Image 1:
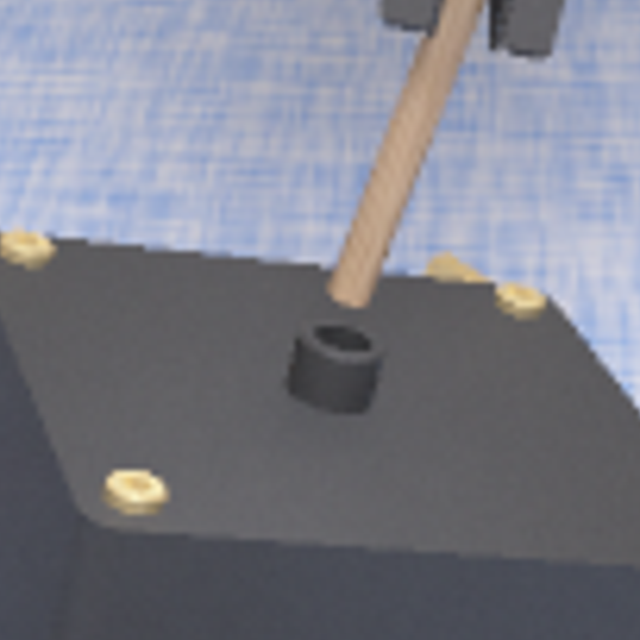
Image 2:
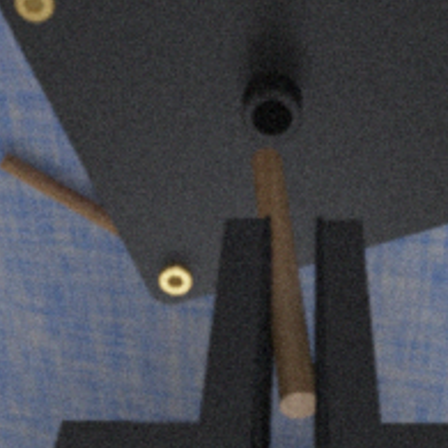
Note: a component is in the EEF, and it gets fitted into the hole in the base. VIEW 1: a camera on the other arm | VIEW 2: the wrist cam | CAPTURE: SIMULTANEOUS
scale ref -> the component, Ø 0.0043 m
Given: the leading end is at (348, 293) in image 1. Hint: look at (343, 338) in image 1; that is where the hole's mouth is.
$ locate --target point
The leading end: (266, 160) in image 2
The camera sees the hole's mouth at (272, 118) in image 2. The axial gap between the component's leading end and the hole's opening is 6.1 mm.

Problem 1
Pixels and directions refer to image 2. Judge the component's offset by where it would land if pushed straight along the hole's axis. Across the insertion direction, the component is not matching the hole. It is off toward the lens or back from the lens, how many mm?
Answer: Back from the lens, 3.5 mm.

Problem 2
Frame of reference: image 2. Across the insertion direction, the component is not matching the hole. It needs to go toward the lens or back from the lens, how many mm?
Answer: Toward the lens, 3.5 mm.

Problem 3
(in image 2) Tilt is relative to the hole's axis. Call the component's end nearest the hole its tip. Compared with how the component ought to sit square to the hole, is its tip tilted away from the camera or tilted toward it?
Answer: Toward it

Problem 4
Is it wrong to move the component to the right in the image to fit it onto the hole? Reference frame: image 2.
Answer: No

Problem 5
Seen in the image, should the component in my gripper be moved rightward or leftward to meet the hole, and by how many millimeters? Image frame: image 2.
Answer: Rightward, 0.7 mm

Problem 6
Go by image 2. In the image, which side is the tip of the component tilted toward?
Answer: Left

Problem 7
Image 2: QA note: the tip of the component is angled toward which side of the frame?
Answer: Left
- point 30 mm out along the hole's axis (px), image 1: (420, 47)
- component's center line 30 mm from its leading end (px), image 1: (454, 16)
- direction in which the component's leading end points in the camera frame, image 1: [-0.30, 0.76, 0.58]
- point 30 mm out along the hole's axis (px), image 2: (271, 235)
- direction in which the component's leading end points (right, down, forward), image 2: [-0.10, -0.61, 0.78]
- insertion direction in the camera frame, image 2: [-0.02, -0.51, 0.86]
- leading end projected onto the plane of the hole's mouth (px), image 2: (267, 139)
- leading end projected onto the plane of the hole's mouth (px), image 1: (333, 350)
